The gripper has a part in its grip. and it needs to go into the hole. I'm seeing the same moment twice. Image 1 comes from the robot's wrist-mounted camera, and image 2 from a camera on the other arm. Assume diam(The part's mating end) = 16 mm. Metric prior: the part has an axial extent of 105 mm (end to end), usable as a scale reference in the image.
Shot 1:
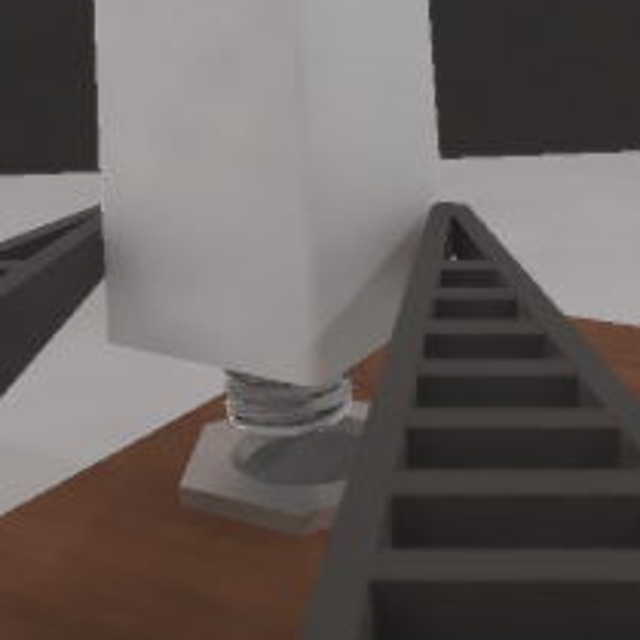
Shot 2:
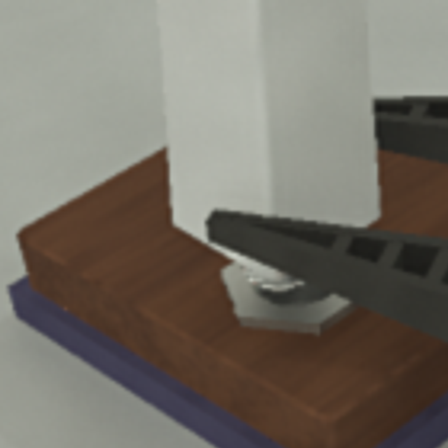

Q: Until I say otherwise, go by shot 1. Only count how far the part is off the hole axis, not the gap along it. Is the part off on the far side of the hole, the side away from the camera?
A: Yes
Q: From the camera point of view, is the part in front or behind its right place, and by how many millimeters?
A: Behind, 3.0 mm
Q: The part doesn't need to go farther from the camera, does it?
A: No, it doesn't.
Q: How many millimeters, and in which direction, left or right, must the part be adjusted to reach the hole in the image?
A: 2.6 mm, right
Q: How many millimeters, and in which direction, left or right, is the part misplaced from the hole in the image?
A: 2.6 mm, left
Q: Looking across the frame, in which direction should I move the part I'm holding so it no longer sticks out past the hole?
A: To the right.
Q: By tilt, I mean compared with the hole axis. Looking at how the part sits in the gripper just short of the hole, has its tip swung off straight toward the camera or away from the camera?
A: Its tip has swung 3° away from the camera.
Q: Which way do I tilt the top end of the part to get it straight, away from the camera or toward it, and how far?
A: Away from the camera, 3 degrees
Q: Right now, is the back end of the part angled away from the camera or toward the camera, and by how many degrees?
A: Toward the camera, 3 degrees
